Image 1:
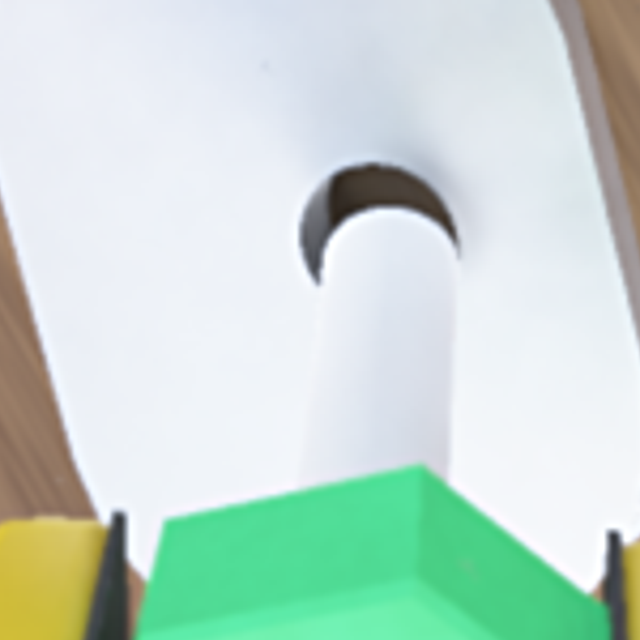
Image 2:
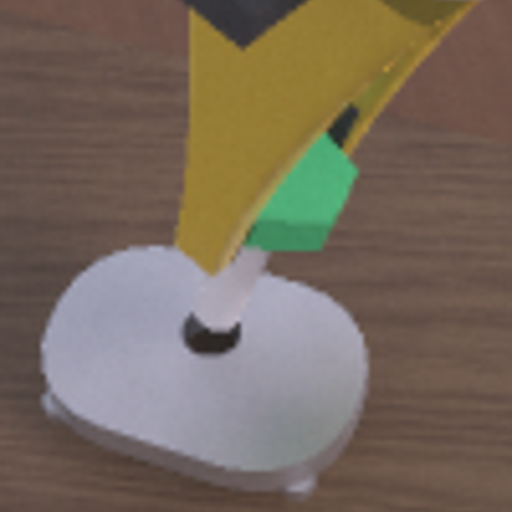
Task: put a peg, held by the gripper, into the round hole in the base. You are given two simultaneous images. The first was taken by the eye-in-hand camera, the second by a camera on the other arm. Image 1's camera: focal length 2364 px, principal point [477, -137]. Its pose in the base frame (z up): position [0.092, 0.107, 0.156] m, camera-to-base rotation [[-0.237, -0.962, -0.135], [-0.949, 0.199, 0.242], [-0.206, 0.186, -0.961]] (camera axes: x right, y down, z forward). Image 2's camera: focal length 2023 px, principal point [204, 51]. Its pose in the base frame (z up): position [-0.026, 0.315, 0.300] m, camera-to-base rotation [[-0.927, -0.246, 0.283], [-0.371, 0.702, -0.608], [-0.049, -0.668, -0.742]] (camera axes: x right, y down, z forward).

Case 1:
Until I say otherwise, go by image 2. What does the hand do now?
Tilt the peg's back end 18° left, pivoting on its tip. Shift the peg 0.10 cm left and 0.13 cm closer to the camera. Then push it straight in.
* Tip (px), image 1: [391, 265]
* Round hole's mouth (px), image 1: [378, 241]
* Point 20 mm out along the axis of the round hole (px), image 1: [278, 378]
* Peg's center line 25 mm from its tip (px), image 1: [366, 575]
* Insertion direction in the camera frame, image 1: [0.21, -0.19, 0.96]
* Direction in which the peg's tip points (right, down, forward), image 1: [0.01, -0.42, 0.91]
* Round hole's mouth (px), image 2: [211, 331]
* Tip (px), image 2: [216, 311]
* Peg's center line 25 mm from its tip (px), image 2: [260, 217]
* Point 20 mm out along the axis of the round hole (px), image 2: [205, 257]
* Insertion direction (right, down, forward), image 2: [0.05, 0.67, 0.74]
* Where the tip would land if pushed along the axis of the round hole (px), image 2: [217, 324]
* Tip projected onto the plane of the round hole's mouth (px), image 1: [406, 242]
